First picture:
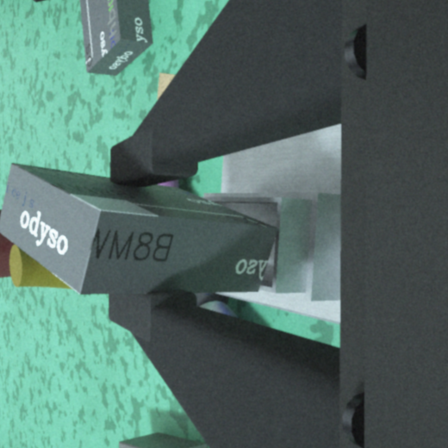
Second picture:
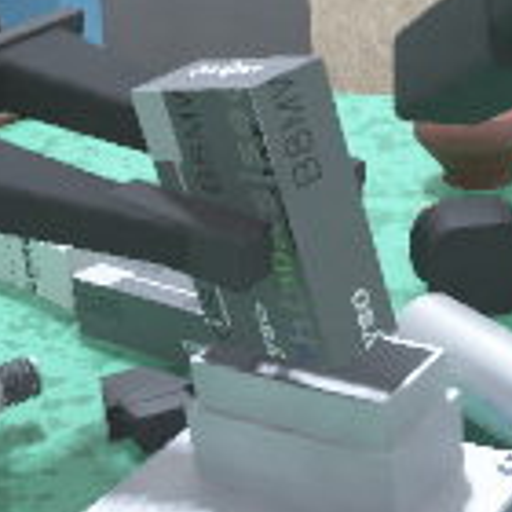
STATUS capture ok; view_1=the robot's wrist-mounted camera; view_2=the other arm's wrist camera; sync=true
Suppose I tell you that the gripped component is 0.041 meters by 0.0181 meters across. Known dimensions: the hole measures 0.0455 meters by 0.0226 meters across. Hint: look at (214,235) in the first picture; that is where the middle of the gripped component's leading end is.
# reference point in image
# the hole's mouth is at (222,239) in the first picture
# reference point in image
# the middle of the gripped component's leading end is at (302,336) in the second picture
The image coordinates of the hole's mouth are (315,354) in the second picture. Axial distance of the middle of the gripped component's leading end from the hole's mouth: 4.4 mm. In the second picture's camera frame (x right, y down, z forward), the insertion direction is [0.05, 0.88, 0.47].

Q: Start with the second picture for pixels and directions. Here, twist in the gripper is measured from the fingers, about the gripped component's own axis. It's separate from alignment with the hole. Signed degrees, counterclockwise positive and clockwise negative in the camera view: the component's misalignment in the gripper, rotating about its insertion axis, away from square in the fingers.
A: -18.4°
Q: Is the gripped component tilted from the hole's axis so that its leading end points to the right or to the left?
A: Right
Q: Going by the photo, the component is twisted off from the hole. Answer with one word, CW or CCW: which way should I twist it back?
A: CCW
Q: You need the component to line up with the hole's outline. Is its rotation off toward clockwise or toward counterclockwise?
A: It's off toward clockwise.
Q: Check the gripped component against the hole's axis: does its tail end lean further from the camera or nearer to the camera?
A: Further
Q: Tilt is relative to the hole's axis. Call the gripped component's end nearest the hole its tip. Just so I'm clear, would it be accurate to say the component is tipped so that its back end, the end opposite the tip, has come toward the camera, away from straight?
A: No
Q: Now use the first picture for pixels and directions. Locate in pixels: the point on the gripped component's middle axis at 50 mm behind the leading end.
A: (71,223)
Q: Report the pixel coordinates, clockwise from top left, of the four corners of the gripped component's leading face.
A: (177,187), (279,228), (258,292), (162,241)
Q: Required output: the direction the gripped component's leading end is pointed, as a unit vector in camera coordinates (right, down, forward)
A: [0.77, 0.06, 0.63]
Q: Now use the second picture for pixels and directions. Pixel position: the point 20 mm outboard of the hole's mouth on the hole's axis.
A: (306,268)
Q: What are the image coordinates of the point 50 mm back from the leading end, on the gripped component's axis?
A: (233,111)
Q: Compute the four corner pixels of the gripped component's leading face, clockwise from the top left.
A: (212,342), (273,306), (398,329), (334,371)
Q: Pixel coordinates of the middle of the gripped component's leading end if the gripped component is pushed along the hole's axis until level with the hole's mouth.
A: (304,354)
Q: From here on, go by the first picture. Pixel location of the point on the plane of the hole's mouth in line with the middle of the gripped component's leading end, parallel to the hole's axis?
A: (226,236)
